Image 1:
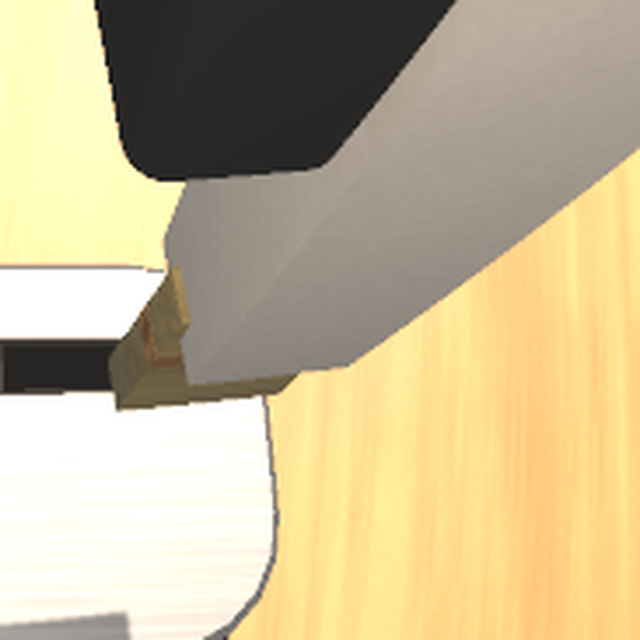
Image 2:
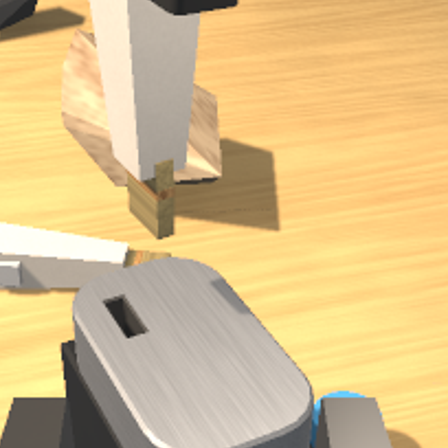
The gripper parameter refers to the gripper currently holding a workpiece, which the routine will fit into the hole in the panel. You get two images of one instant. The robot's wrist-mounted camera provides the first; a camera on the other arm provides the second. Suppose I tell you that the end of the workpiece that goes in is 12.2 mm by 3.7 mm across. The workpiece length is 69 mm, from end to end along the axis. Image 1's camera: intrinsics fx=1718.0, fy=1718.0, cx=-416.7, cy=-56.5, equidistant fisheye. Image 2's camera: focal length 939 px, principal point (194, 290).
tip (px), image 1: (192, 380)
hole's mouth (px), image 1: (79, 365)
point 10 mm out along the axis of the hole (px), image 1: (109, 319)
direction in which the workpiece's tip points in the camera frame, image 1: [0.03, 0.56, 0.83]
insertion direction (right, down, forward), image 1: [0.03, 0.56, 0.83]
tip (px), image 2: (151, 223)
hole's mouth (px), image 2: (125, 315)
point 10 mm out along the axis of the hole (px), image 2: (122, 276)
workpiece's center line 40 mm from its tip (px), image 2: (144, 27)
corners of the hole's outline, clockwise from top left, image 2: (104, 301), (122, 296), (146, 331), (128, 336)
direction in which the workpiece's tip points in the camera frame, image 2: [0.00, 0.79, 0.62]
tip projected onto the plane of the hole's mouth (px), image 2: (154, 296)
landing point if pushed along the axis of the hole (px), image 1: (126, 458)

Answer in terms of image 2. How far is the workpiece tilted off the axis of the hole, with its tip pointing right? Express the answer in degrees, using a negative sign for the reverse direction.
0

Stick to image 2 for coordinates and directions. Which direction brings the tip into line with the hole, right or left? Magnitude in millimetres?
left, 6.1 mm

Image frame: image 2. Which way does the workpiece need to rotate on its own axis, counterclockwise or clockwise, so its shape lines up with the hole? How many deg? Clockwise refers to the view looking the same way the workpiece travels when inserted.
clockwise, 5 degrees

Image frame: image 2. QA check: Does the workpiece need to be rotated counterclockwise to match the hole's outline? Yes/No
No

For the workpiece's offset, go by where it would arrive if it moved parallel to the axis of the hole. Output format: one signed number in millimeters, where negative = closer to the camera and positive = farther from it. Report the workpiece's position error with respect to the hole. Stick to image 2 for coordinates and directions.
6.0

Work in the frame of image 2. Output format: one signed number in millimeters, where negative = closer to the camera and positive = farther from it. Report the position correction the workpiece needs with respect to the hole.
-6.0
